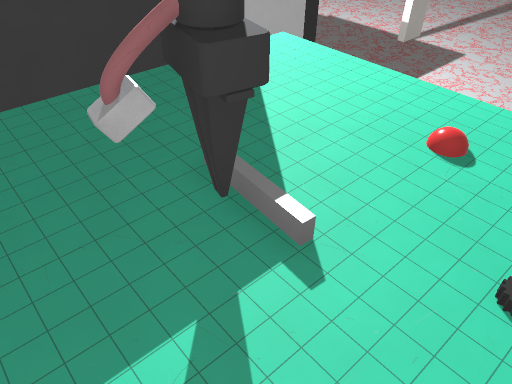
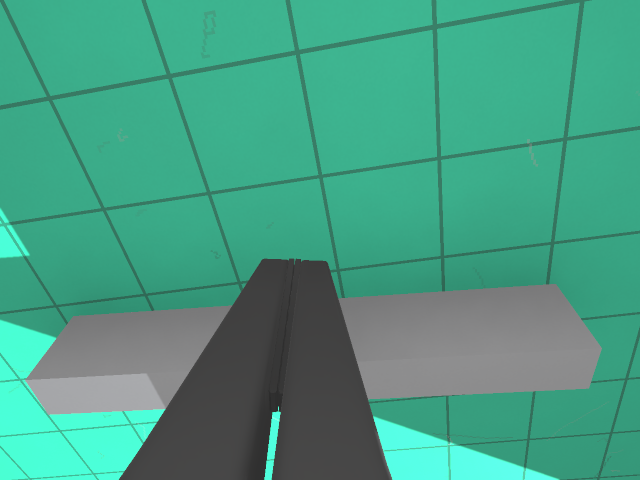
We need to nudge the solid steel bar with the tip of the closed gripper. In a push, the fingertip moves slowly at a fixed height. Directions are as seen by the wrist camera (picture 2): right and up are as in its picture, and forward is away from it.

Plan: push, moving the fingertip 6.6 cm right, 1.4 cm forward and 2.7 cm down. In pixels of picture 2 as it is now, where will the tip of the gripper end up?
(522, 355)

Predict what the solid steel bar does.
It slides, and turns clockwise by about 5° (seen from above).

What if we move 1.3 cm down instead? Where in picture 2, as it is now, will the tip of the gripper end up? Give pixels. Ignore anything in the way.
(295, 316)

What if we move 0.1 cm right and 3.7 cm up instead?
(299, 123)
